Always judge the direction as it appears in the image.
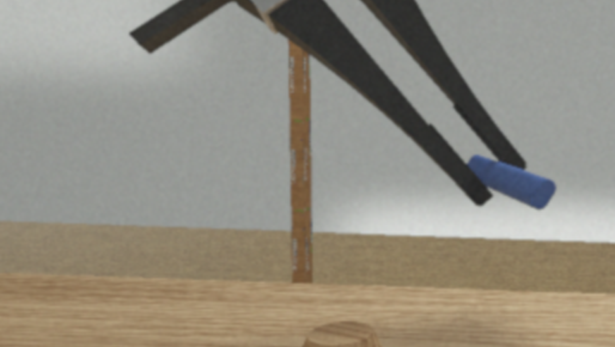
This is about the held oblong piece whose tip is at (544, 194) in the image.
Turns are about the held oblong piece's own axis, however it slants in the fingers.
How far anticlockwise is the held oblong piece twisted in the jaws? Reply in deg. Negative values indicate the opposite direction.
+17
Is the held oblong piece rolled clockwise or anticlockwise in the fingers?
anticlockwise
